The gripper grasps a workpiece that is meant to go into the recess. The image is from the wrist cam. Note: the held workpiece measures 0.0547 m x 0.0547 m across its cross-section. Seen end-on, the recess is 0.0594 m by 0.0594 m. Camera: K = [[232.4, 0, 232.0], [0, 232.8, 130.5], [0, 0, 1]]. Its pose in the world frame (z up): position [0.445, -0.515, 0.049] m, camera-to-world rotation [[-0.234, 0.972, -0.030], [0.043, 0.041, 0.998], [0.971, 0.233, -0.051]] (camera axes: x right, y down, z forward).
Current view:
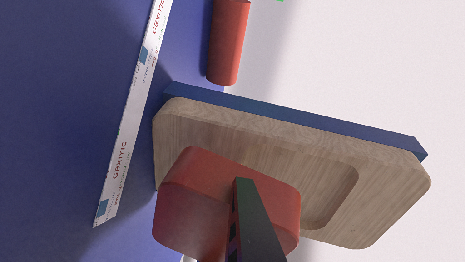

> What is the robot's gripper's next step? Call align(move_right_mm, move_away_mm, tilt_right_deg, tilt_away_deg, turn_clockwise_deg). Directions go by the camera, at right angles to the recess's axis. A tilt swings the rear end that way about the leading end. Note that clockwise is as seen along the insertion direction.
align(30.3, 12.3, 5, -3, -9)
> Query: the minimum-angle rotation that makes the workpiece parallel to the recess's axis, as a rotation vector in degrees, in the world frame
[-3, -3, -3]
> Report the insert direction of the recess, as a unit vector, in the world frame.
[-0.62, 0.79, 0.00]
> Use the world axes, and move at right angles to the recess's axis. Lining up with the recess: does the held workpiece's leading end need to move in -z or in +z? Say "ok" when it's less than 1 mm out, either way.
+z
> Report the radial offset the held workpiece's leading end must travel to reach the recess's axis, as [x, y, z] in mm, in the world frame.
[5.7, 4.4, 31.9]
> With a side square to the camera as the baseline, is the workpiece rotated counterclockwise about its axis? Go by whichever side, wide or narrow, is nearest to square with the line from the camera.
no
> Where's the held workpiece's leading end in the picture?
(227, 199)
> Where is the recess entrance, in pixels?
(288, 192)
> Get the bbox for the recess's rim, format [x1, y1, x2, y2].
[229, 139, 367, 233]
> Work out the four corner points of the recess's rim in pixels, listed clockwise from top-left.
(247, 139), (367, 168), (320, 233), (229, 210)
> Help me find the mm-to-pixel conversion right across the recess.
1.8
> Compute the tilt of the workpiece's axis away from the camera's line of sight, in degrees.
56.4°
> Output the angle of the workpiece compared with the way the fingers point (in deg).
17.6°
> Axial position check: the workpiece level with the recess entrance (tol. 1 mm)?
no
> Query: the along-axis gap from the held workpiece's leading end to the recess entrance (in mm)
20.6 mm
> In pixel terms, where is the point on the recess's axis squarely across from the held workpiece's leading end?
(288, 225)
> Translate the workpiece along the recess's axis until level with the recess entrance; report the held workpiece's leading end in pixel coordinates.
(235, 169)
